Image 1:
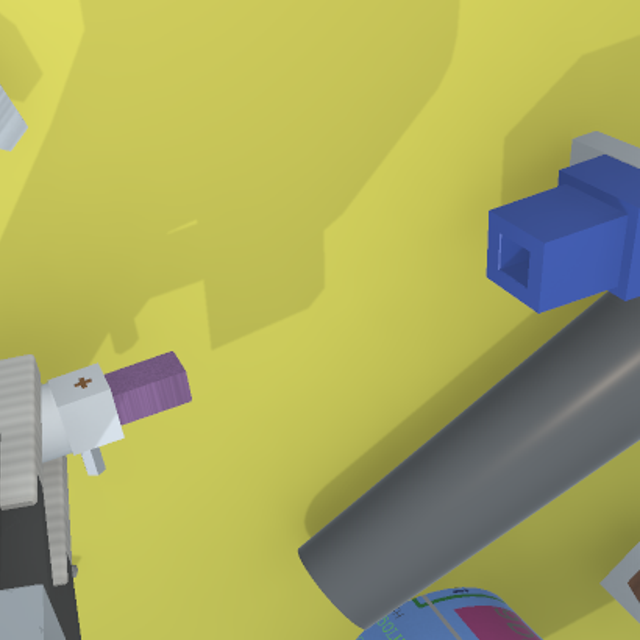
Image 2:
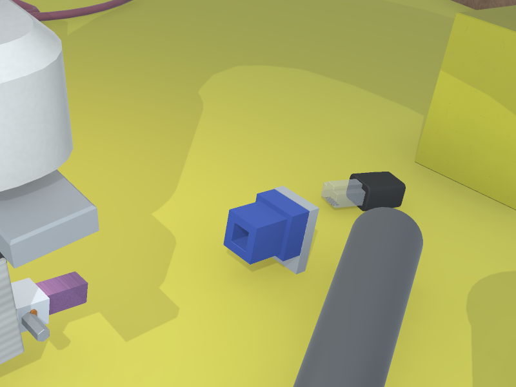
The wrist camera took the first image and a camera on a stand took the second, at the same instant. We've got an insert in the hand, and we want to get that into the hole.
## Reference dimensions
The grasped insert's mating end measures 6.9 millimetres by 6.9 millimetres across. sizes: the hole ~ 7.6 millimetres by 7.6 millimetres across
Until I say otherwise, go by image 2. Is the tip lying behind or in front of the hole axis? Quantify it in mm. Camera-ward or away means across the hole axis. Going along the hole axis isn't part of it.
In front, 0.1 mm
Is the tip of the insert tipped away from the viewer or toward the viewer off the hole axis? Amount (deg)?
0°
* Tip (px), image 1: (182, 375)
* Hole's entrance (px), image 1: (513, 261)
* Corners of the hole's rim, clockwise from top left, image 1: (500, 234), (529, 252), (526, 288), (498, 269)
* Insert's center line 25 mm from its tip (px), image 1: (51, 420)
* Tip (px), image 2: (81, 286)
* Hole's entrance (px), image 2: (239, 236)
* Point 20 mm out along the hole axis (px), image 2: (194, 251)
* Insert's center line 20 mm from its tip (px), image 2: (17, 307)
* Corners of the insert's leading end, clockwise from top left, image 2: (75, 271), (88, 282), (86, 302), (74, 290)
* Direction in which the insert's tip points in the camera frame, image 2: [0.73, -0.20, 0.66]
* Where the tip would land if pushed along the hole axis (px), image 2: (239, 236)
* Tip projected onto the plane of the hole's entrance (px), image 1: (514, 261)
